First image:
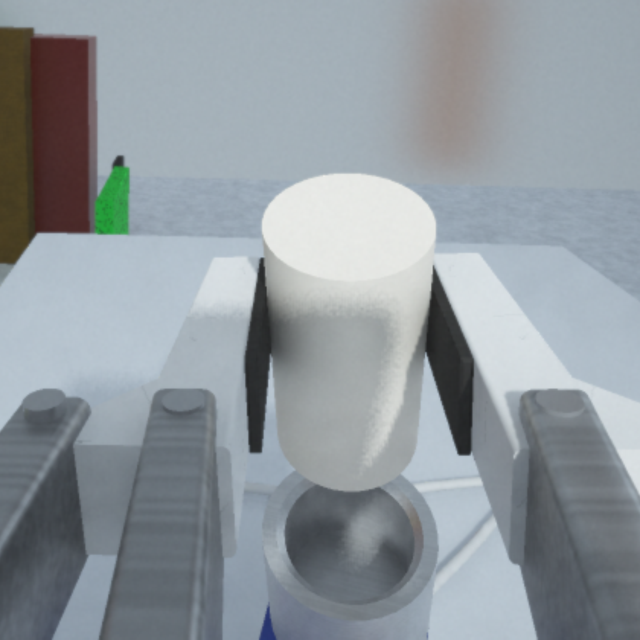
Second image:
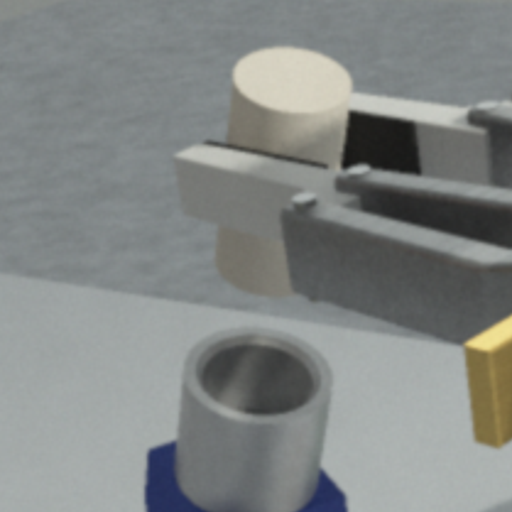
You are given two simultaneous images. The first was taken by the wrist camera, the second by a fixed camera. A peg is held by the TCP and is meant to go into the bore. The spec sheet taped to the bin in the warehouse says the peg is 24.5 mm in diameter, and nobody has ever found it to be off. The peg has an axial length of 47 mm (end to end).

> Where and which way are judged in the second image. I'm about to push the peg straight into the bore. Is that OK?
Yes. It's lined up and straight, so guide it straight in.
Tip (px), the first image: (346, 429)
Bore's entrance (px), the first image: (348, 530)
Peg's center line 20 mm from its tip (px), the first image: (346, 351)
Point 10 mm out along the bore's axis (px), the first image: (349, 501)
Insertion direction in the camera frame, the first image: [0.08, 0.81, 0.57]
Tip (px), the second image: (269, 263)
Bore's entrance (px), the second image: (258, 374)
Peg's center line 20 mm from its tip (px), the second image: (279, 187)
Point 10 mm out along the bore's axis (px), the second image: (262, 340)
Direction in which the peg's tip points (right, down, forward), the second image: [-0.09, 0.71, 0.70]
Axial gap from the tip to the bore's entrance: 32.0 mm
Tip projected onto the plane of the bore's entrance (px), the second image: (256, 374)
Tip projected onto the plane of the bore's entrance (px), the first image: (346, 530)
